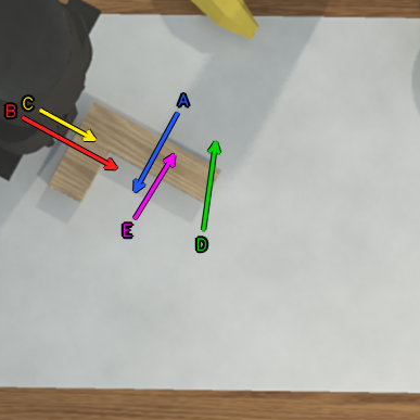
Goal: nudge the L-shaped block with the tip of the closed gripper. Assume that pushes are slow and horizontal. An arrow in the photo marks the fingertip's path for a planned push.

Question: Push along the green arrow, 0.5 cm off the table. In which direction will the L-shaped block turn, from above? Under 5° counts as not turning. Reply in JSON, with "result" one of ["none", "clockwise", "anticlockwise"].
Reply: {"result": "anticlockwise"}
